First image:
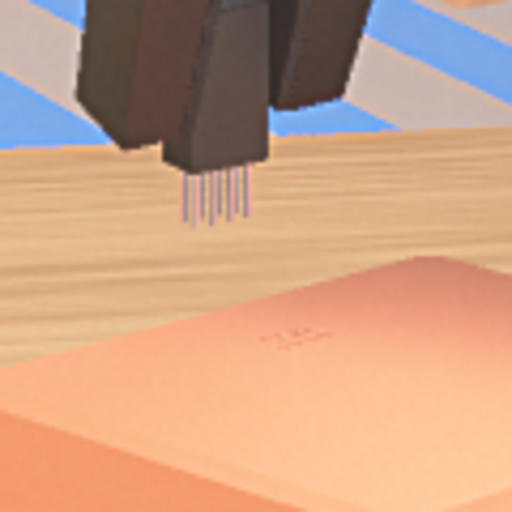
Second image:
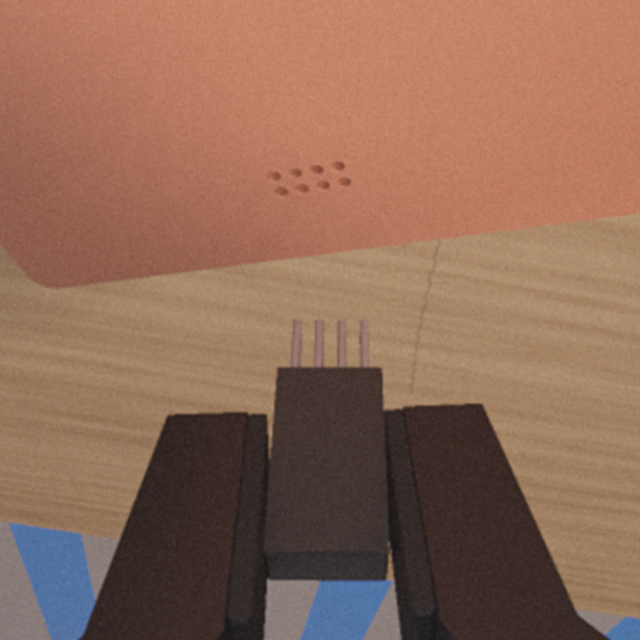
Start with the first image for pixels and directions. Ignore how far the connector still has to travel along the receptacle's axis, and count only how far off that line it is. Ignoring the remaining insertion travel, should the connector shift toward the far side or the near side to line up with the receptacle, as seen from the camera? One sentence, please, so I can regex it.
It should shift toward the near side.
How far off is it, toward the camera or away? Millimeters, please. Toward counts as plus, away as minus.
-8.4 mm
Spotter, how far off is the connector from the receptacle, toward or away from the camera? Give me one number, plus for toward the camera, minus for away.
-8.4 mm
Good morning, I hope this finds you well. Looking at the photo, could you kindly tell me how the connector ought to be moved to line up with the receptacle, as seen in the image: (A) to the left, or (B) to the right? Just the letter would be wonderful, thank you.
B
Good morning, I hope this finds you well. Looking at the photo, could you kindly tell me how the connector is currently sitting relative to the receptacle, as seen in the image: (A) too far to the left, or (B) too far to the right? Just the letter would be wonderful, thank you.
A
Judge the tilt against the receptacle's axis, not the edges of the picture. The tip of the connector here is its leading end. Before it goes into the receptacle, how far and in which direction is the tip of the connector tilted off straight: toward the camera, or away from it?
3° away from the camera
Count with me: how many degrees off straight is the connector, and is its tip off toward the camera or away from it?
3 degrees, away from the camera.
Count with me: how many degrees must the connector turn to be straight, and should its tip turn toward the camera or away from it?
3 degrees, toward the camera.
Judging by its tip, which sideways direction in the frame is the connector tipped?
Right
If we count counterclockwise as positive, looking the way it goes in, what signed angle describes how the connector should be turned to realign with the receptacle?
16°
